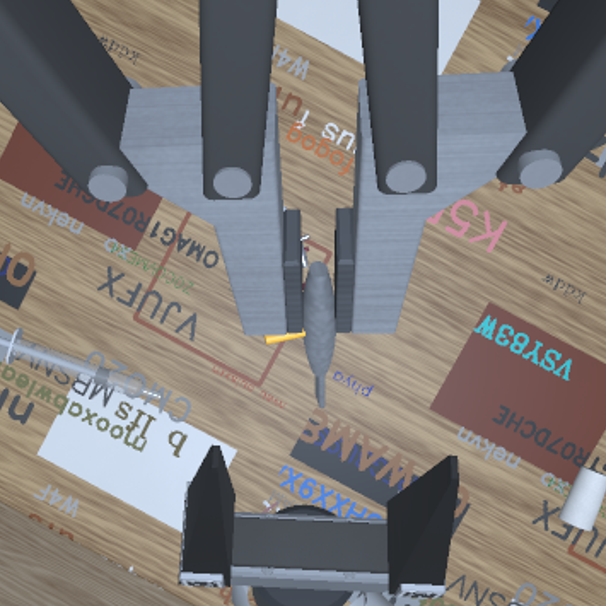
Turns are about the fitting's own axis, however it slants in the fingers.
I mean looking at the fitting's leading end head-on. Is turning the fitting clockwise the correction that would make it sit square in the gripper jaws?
no
